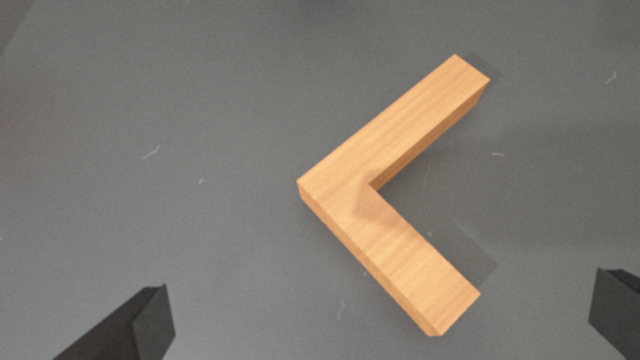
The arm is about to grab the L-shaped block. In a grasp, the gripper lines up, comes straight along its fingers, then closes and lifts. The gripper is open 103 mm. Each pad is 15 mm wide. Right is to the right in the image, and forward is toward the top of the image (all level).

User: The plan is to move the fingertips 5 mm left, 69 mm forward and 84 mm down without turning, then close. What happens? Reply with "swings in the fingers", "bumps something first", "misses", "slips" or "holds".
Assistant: holds

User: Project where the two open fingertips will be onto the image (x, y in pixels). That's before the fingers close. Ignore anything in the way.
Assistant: [248, 186] and [442, 178]

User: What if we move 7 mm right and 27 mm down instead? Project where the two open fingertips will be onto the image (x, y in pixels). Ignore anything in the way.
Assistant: [228, 316] and [560, 305]
